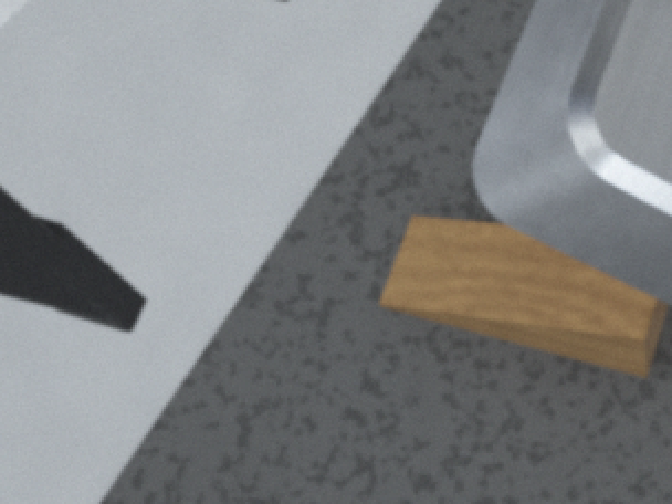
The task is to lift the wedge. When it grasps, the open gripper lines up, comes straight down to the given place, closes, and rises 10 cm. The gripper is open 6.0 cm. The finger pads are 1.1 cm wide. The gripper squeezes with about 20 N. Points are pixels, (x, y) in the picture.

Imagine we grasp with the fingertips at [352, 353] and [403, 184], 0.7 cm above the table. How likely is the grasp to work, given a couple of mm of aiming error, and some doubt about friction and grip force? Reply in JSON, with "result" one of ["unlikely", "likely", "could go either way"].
{"result": "unlikely"}
